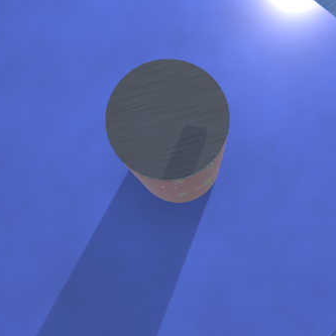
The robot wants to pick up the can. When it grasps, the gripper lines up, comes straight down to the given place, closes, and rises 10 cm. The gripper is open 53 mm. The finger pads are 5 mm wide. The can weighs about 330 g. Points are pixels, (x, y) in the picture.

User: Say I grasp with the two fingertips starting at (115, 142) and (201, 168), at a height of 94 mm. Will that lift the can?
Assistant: No.
